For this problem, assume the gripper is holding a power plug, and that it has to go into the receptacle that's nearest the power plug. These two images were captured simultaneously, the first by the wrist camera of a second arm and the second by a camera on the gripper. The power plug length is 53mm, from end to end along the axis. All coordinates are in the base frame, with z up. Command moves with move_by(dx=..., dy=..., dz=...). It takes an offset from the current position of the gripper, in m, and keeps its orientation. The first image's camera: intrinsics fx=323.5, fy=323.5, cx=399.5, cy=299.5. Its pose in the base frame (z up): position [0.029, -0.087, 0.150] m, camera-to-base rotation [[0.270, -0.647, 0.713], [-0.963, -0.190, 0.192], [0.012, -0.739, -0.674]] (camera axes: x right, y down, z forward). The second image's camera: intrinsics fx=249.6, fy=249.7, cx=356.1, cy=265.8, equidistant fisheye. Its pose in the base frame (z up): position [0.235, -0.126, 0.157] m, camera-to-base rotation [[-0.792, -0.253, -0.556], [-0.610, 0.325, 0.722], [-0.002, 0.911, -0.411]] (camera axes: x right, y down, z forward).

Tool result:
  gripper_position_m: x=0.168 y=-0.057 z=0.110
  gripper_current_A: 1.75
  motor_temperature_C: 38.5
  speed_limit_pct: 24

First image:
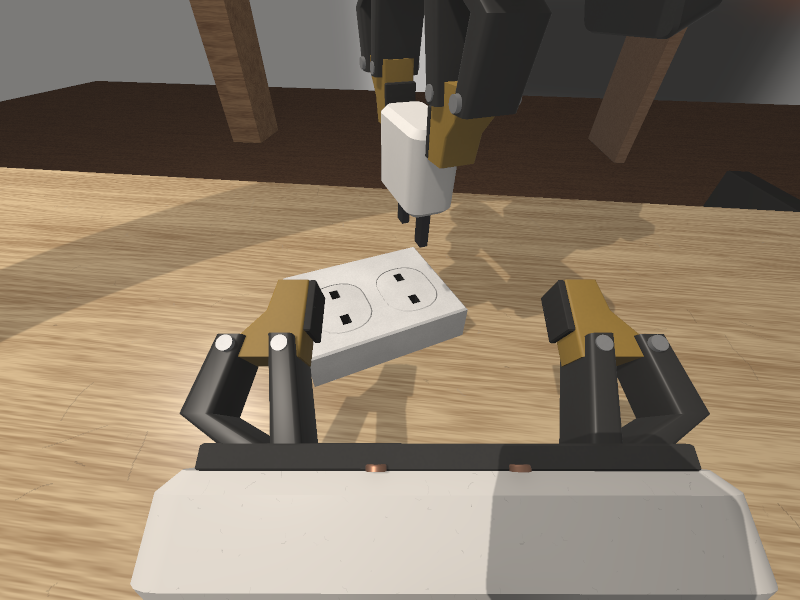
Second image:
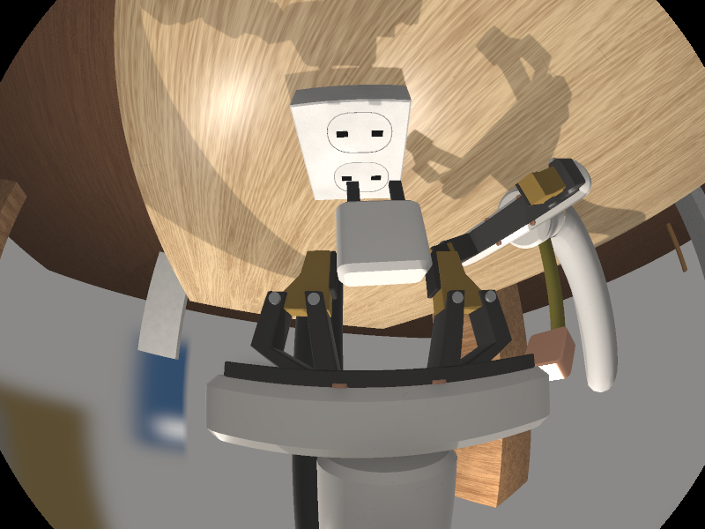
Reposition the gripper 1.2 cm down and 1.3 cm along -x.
move_by(dx=-0.013, dy=0.000, dz=-0.012)
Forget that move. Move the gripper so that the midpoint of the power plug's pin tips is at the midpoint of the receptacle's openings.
move_by(dx=0.006, dy=0.003, dz=-0.043)
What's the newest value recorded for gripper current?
1.75 A
